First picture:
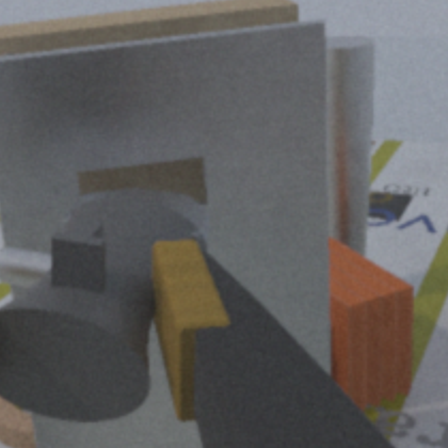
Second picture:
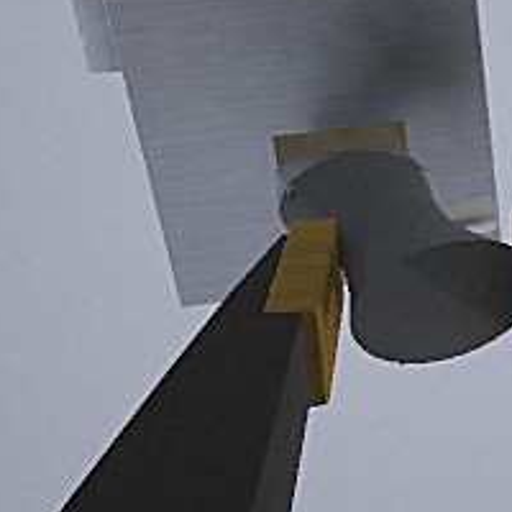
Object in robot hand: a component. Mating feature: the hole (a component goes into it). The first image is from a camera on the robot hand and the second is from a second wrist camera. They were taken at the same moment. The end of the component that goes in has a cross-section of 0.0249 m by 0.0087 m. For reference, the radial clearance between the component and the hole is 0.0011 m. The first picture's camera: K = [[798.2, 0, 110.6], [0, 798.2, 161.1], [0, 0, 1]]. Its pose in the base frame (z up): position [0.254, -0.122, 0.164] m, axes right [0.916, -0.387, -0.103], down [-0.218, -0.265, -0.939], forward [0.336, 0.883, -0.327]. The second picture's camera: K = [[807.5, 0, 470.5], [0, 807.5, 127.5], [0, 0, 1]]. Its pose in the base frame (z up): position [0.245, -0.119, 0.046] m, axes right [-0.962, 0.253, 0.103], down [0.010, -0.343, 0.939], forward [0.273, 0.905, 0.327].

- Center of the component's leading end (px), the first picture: [160, 199]
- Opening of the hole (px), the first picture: [143, 188]
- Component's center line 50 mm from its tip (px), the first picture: [80, 323]
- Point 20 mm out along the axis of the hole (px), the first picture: [154, 225]
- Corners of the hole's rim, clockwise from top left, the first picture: [77, 172], [204, 156], [207, 204], [82, 219]
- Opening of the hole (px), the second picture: [342, 153]
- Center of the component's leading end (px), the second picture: [325, 162]
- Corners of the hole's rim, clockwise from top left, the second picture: [271, 136], [403, 120], [410, 169], [281, 185]
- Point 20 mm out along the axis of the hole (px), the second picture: [333, 191]
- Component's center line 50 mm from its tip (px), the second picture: [417, 266]
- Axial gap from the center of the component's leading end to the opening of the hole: 5.6 mm
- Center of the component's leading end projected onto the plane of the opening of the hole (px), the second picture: [327, 152]
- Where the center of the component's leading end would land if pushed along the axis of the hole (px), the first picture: [156, 189]

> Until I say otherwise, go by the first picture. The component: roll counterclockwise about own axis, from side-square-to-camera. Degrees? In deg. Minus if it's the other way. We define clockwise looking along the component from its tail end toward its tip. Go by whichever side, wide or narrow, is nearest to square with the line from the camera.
28

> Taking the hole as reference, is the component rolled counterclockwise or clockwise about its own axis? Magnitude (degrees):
Clockwise, 7 degrees

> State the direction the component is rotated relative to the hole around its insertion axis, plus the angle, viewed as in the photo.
clockwise, 7°

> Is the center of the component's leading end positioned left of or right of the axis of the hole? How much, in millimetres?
Right, 2.7 mm

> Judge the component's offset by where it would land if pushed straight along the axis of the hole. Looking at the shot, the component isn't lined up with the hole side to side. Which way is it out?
Right

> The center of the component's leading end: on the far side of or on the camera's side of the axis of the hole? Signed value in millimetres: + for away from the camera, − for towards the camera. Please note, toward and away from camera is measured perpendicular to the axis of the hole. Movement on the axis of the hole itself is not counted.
1.2

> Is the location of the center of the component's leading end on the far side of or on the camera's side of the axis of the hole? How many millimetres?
Far side, 1.2 mm

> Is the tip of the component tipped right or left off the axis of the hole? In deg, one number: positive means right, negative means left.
21

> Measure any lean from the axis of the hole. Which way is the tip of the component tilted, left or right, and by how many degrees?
Right, 21 degrees
